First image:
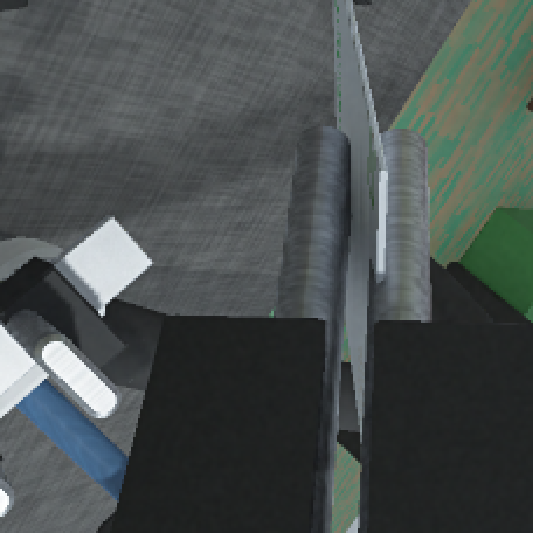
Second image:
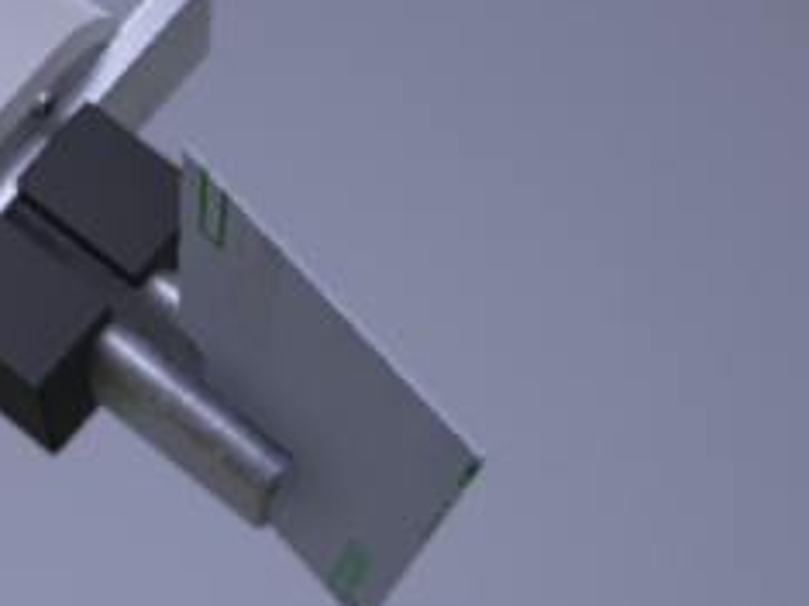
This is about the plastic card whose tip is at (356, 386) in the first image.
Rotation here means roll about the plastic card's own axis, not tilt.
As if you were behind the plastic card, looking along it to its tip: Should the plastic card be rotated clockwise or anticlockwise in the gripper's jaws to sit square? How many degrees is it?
9.2 degrees clockwise
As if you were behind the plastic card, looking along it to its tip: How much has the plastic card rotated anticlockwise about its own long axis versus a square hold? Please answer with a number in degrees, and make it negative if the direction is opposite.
9.2
